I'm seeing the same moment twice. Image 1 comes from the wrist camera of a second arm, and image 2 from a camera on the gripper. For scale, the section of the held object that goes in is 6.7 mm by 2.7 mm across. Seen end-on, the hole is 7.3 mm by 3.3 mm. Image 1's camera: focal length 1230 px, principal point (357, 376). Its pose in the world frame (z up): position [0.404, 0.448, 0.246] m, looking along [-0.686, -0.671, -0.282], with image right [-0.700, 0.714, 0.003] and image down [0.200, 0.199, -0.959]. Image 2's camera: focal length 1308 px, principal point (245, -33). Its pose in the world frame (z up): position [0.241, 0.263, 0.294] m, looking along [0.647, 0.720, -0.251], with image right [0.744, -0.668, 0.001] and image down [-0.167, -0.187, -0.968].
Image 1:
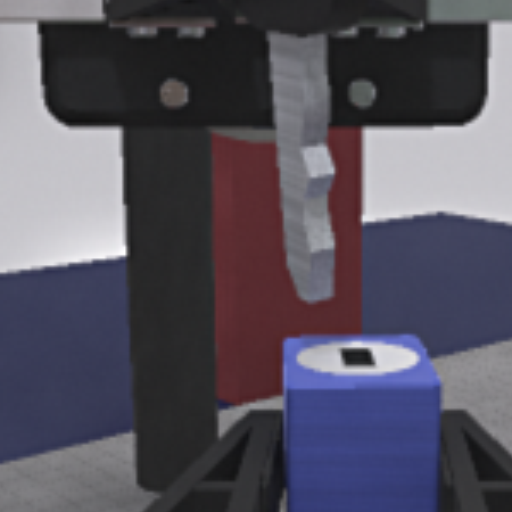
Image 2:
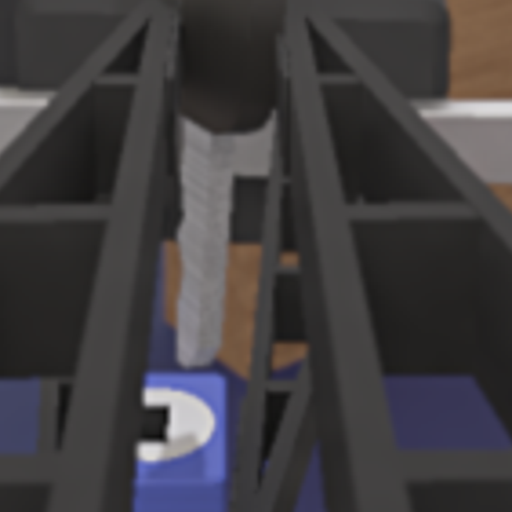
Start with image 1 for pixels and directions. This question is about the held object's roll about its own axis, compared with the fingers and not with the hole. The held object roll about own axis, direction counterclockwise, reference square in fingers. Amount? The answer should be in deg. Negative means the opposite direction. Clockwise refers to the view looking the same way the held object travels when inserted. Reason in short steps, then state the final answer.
Across its tip, its midline runs from (304, 299) to (328, 294)
Square in the fingers, that would run from (302, 298) to (329, 296)
So it's rolled about 26° counterclockwise
Final answer: 26
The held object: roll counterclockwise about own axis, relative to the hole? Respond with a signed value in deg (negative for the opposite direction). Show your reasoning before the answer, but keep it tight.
Across its tip, its midline runs from (304, 299) to (328, 294)
Matched to the hole, that would run from (302, 298) to (329, 296)
So it's rolled about 26° counterclockwise
Final answer: 26
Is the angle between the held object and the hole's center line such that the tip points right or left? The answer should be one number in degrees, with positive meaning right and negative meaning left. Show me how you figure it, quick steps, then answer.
Tip at (316, 297)
20 mm back along its center line: (302, 97)
If it were straight, that would be at (314, 94)
The difference has a component of 12.3 px left
At about 10.47 px/mm, that's 12.3 / 10.47 = 1.2 mm
Its rear end leans asin(1.2 / 20) = 3° that way, so its tip points right
Final answer: 3
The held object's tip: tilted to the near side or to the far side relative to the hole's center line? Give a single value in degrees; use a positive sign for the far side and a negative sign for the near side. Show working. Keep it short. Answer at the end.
If it were straight, the held object would be seen about 78° from end-on
It's seen about 71° from end-on
Its rear end leans 78 - 71 = 7° to the near side, so its tip points to the far side
Final answer: 7
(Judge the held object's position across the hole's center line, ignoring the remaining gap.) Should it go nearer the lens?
No
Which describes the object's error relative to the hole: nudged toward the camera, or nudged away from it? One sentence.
It's nudged toward the camera.
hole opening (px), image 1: (357, 357)
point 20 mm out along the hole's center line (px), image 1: (357, 163)
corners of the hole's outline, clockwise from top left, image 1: (339, 349), (370, 348), (376, 367), (343, 367)
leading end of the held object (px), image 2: (193, 361)
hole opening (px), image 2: (154, 423)
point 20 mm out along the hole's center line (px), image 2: (151, 252)
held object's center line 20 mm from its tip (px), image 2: (205, 179)
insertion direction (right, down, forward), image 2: [0.00, 0.97, 0.26]
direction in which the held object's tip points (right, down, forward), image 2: [-0.07, 0.99, 0.14]
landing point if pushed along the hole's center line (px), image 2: (194, 417)
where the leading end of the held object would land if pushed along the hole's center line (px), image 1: (316, 361)
